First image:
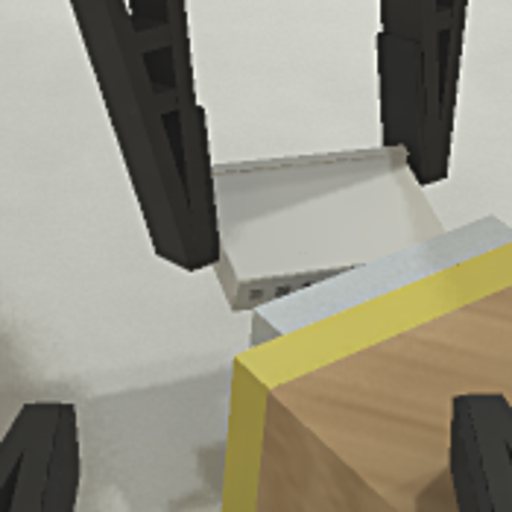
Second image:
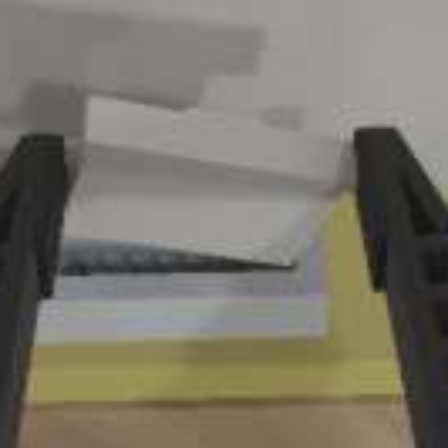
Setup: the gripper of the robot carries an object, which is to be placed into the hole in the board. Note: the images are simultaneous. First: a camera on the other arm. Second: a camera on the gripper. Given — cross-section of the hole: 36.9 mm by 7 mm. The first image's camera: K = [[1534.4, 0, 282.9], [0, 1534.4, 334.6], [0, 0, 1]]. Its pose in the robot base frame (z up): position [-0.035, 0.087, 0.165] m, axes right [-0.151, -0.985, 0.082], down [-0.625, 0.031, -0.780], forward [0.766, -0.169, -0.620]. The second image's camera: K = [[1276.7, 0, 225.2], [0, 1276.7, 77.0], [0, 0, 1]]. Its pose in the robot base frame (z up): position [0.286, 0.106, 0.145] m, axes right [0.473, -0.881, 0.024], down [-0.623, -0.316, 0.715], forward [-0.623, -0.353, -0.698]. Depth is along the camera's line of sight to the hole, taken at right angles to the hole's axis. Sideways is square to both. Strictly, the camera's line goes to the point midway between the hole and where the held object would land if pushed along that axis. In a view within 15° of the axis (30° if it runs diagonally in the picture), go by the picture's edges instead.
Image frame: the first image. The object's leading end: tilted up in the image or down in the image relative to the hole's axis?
Down

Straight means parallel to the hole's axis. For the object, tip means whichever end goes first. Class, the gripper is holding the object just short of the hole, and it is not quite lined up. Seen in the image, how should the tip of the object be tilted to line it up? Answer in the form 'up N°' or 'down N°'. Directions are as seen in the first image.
up 18.4°
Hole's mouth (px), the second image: [176, 254]
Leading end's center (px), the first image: [347, 282]
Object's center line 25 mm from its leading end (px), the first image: [294, 176]
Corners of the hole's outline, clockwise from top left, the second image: [58, 239], [294, 234], [297, 270], [54, 276]
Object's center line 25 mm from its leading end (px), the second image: [224, 144]

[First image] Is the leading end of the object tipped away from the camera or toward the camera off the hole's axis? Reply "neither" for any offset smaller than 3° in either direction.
Toward
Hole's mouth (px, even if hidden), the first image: [372, 302]
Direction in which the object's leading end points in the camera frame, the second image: [-0.30, 0.56, 0.77]
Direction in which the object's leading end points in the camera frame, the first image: [0.32, 0.71, -0.62]
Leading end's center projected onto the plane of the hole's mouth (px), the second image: [176, 254]
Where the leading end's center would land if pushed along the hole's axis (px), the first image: [372, 302]
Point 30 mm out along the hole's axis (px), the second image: [169, 123]
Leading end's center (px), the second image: [175, 230]

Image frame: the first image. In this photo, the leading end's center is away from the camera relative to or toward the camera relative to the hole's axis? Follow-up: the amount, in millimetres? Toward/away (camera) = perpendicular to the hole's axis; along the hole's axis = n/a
0 mm
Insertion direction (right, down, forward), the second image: [0.00, 0.70, 0.72]
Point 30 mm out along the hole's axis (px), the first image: [254, 205]
